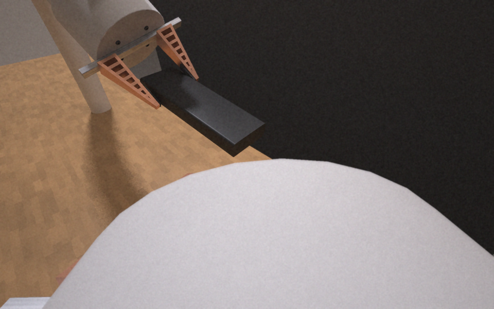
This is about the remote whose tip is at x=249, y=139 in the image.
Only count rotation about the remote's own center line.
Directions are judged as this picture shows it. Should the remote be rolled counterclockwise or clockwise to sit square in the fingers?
counterclockwise
